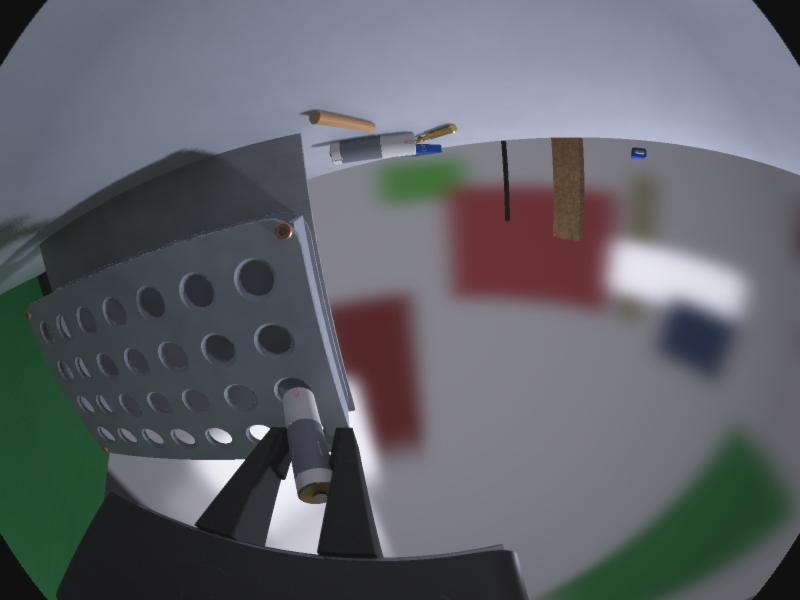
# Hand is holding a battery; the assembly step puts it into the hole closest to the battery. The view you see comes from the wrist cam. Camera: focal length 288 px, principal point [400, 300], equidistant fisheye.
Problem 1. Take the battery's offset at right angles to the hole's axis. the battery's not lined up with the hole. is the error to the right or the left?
to the right
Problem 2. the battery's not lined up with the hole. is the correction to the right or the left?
to the left
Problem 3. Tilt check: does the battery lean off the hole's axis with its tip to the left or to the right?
Left
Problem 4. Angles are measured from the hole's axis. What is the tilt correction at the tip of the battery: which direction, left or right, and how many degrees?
Right, 11°
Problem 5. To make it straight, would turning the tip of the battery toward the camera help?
Yes
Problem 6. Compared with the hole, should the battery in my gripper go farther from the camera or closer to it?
It should go farther from the camera.
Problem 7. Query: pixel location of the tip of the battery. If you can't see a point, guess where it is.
[298, 399]
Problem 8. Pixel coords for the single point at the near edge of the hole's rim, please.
[294, 380]
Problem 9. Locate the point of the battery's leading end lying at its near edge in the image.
[300, 386]
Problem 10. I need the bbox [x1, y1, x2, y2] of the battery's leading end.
[282, 386, 314, 410]
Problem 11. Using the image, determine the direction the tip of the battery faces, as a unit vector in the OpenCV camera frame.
[-0.39, -0.35, 0.85]
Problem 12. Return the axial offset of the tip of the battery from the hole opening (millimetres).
6.5 mm
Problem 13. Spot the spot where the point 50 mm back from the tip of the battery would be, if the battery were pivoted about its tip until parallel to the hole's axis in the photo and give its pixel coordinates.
[289, 497]
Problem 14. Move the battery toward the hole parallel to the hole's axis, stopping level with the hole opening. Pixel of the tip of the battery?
[299, 390]
